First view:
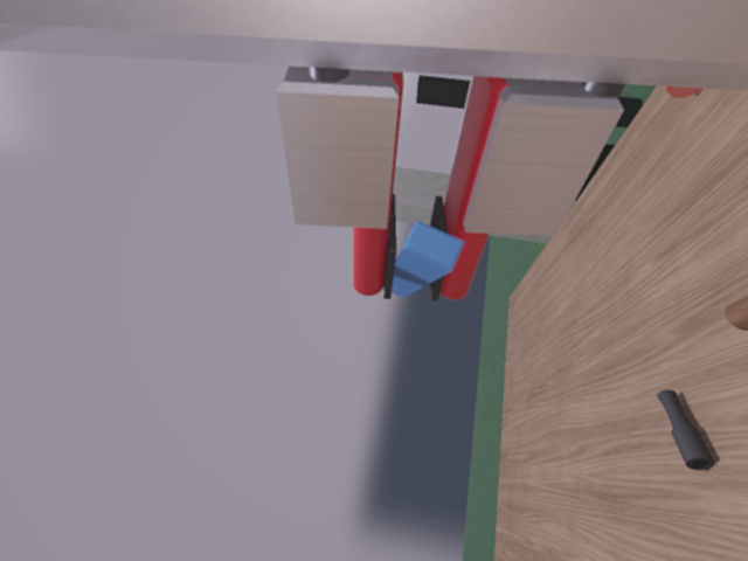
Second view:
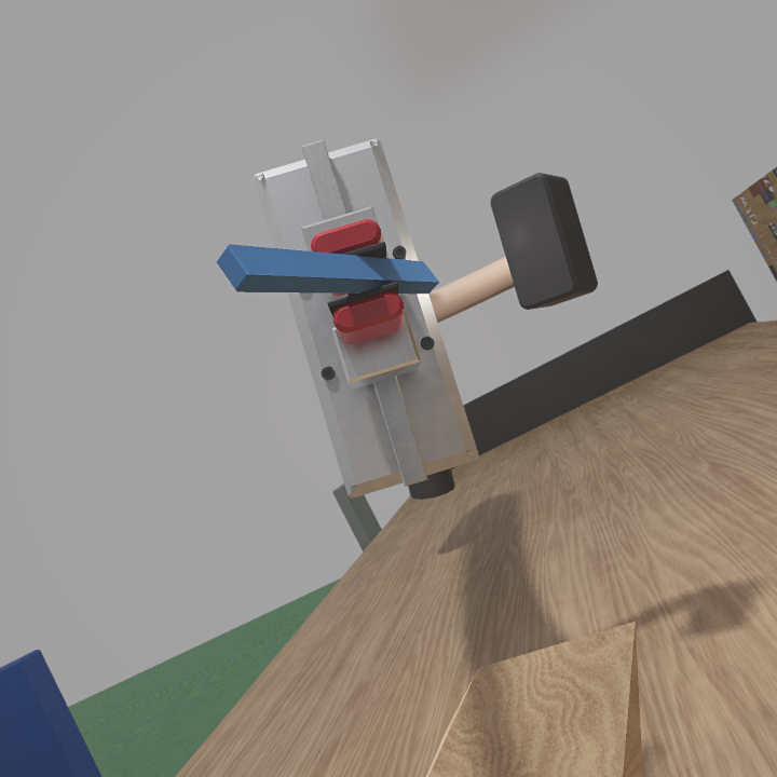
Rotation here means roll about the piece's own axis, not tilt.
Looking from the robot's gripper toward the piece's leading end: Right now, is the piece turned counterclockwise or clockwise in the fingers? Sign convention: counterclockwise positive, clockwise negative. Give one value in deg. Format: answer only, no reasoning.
-22
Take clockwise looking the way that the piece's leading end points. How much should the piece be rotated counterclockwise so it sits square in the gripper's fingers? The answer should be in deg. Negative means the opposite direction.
22
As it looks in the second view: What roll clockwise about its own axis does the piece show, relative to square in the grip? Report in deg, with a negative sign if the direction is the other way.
-22
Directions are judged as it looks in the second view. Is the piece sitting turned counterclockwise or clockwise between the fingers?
Counterclockwise
